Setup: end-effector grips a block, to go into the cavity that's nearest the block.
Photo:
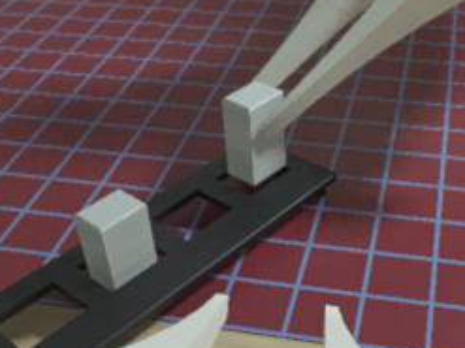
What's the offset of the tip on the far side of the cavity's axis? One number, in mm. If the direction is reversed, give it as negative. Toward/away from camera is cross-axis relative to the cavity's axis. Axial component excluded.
+2
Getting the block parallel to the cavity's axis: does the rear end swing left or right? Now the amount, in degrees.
0°
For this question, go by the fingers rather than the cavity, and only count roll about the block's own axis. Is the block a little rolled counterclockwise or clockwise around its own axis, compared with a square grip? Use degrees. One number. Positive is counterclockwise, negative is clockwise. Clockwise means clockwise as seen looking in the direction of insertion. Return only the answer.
+13
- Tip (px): [257, 170]
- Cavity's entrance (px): [253, 173]
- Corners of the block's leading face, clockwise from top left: [231, 174], [259, 156], [282, 166], [254, 185]
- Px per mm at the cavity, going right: 2.7
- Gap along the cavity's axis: 0 mm
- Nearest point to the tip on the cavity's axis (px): [253, 173]
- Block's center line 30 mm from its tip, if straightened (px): [252, 98]
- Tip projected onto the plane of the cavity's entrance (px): [257, 171]
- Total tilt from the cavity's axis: 0°
